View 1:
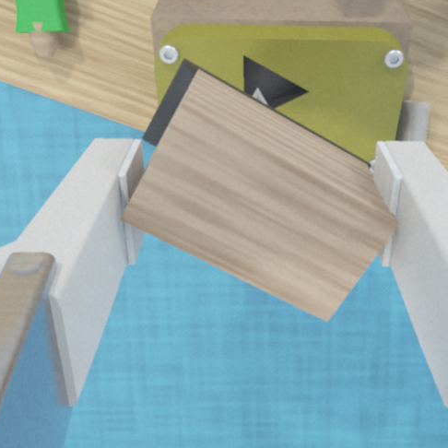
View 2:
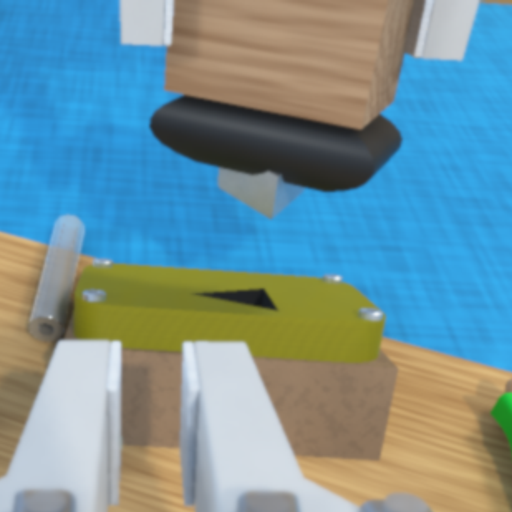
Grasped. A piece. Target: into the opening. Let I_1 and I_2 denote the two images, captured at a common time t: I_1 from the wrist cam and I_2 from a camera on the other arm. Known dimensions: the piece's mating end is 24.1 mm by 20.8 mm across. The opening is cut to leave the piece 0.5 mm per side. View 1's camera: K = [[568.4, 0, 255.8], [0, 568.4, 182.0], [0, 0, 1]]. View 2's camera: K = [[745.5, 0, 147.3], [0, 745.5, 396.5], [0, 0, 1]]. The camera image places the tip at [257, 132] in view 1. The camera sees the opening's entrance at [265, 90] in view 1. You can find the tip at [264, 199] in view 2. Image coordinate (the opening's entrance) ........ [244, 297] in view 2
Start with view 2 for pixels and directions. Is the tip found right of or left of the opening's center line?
right

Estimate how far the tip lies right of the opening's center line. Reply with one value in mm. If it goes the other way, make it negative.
2.2

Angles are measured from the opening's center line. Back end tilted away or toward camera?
toward

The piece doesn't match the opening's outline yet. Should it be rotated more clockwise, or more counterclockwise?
It should be rotated more counterclockwise.

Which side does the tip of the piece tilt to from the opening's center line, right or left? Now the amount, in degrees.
left, 1°

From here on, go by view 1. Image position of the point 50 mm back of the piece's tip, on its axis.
[259, 199]

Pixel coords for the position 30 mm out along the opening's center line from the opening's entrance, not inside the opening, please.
[264, 139]

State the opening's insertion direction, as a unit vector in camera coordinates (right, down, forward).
[0.02, -0.61, 0.80]

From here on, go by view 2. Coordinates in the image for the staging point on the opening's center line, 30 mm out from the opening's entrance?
[257, 185]

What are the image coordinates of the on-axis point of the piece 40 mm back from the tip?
[288, 33]

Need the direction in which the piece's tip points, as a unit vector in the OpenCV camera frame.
[-0.04, 0.80, 0.60]

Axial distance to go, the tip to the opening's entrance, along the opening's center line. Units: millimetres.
26.6 mm

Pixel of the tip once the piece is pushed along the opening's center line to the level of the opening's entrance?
[252, 298]

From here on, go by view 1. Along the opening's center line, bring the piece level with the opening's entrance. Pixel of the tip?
[259, 90]
